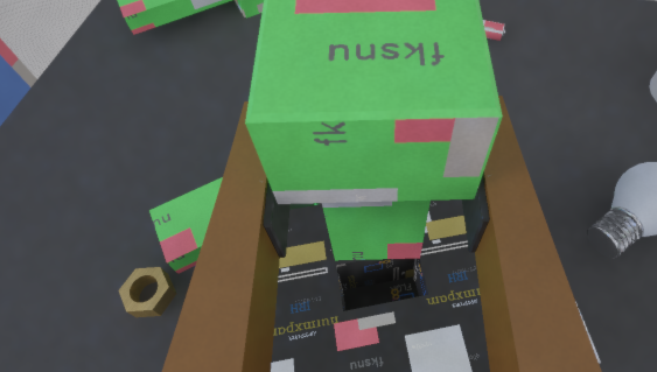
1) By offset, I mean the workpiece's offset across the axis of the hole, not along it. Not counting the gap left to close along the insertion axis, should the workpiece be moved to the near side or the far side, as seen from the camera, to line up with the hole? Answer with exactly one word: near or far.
near
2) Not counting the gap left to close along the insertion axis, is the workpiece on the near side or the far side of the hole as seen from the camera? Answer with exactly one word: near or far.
far
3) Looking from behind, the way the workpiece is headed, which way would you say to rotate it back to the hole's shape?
Counterclockwise.
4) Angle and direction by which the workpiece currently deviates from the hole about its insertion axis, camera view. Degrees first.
9° clockwise
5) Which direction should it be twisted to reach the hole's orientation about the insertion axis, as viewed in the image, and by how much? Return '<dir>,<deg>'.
counterclockwise,9
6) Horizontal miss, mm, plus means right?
-1.0 mm
